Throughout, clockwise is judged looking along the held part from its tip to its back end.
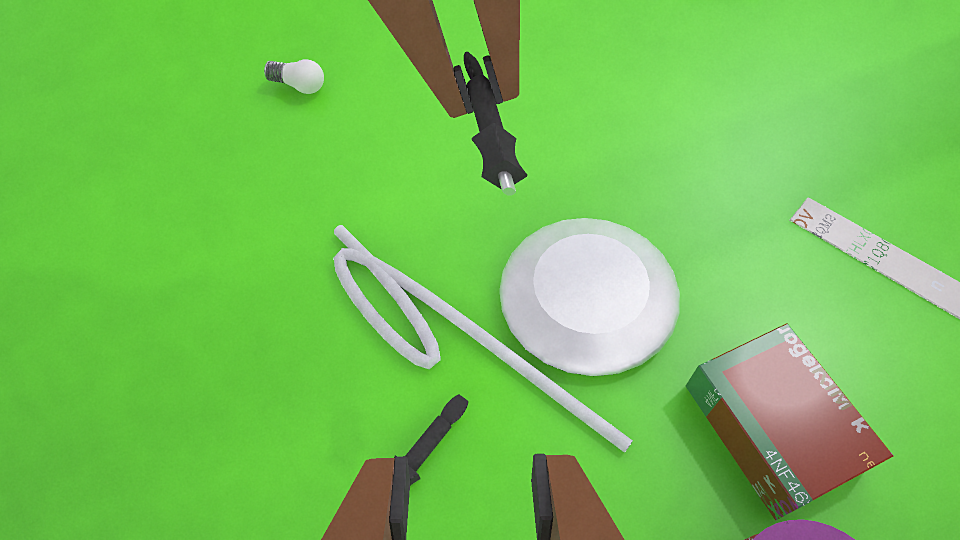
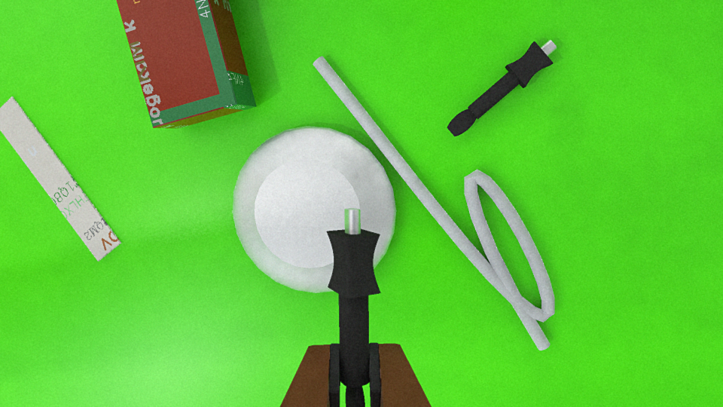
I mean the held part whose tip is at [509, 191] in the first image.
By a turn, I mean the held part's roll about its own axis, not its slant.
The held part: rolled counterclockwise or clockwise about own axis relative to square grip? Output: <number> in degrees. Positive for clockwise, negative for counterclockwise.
-25
